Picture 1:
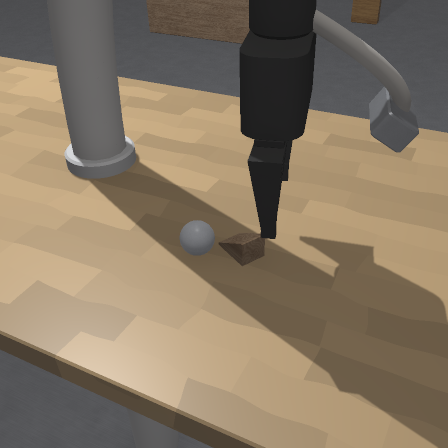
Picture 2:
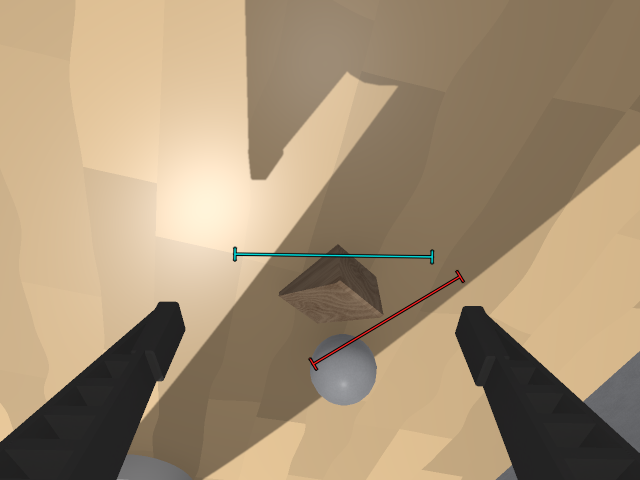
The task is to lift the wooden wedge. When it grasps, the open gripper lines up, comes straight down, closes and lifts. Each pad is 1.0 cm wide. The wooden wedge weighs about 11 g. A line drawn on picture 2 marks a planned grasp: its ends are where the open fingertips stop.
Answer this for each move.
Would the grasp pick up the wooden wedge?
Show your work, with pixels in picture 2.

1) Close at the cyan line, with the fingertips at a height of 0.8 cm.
Open fingertips: [234, 254] and [432, 256]
Way in: clear.
The fingers overlap it by 1.9 cm from their tips.
They meet a corner or a slope.
That's too steep for friction to hold.
Answer: No.
